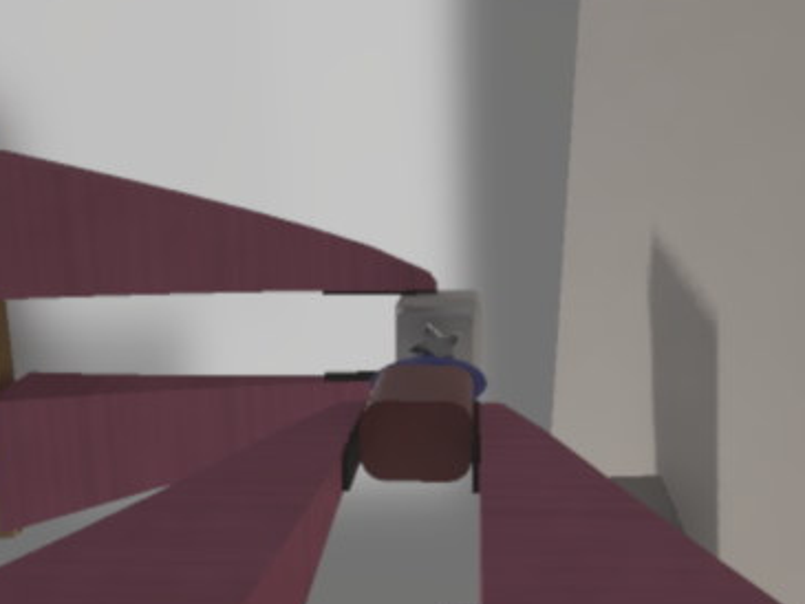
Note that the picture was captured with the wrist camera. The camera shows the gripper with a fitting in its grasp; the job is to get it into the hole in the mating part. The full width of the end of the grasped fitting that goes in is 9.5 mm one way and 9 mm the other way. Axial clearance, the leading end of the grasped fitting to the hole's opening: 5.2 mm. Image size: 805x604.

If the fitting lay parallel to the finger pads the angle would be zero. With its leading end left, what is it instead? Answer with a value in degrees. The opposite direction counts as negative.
0
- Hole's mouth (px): (436, 350)
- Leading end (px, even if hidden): (434, 356)
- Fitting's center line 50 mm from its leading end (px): (416, 441)
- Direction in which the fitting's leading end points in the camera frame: [0.00, -0.22, 0.97]
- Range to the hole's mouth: 17.0 cm
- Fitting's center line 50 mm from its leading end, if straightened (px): (416, 441)
